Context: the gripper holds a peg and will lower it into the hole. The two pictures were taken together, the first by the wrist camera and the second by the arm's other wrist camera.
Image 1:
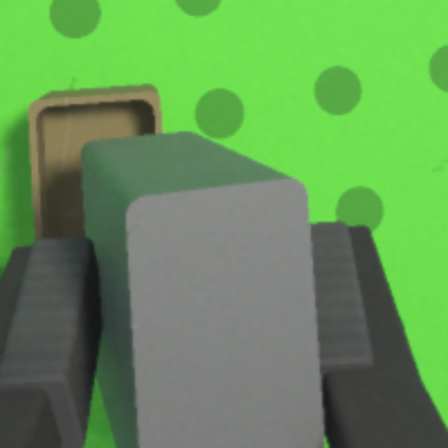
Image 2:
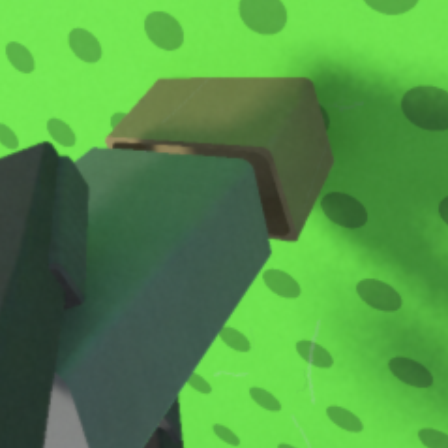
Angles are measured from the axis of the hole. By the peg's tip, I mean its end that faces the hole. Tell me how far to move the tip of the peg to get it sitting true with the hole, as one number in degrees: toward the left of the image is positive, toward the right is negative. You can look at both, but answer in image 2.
6°
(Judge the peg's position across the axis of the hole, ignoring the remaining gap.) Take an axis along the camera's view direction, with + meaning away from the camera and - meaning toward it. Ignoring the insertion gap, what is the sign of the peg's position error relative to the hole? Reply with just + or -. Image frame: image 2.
-
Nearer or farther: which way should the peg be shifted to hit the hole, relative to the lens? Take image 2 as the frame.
Farther
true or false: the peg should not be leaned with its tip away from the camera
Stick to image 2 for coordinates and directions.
true
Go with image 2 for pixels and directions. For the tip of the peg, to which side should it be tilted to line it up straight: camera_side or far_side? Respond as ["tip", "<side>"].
["tip", "camera_side"]
